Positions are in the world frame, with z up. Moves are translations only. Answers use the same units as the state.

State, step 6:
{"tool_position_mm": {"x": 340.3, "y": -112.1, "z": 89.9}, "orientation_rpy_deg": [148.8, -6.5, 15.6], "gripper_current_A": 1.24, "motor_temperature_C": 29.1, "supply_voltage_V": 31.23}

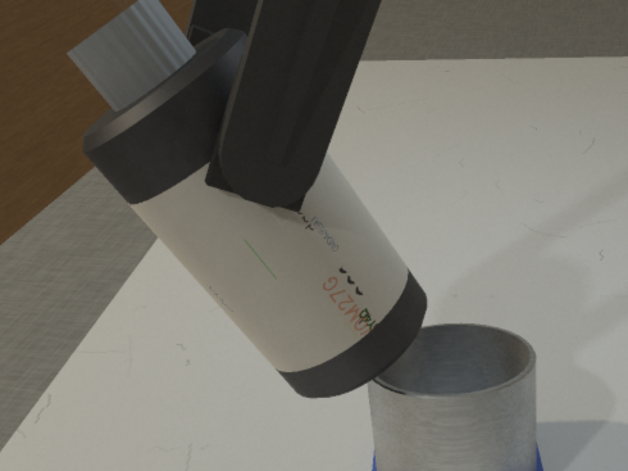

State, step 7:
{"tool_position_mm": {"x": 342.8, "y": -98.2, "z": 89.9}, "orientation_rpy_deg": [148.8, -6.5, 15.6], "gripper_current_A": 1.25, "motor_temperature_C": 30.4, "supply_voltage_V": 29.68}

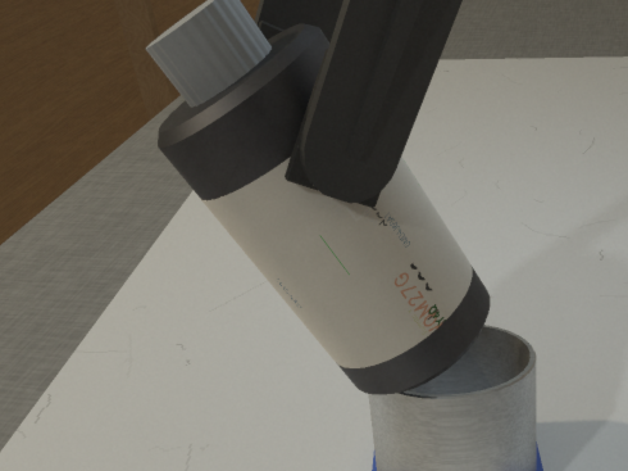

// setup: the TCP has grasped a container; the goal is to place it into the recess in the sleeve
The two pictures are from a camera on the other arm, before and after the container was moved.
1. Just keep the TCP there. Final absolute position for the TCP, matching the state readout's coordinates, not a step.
{"x": 342.8, "y": -98.2, "z": 89.9}
